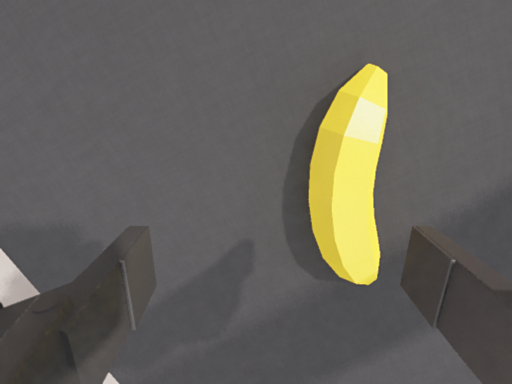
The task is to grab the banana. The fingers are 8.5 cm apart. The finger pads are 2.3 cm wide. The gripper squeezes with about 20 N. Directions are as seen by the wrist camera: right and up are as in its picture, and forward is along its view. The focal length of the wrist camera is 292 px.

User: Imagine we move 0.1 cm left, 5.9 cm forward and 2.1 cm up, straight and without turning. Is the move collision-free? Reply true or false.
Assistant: false

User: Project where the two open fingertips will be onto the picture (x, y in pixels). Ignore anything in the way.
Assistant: [190, 192] and [347, 193]

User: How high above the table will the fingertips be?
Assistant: 1.8 cm

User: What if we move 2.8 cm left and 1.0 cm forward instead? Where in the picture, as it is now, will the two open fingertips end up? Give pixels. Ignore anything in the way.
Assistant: [85, 250] and [315, 250]
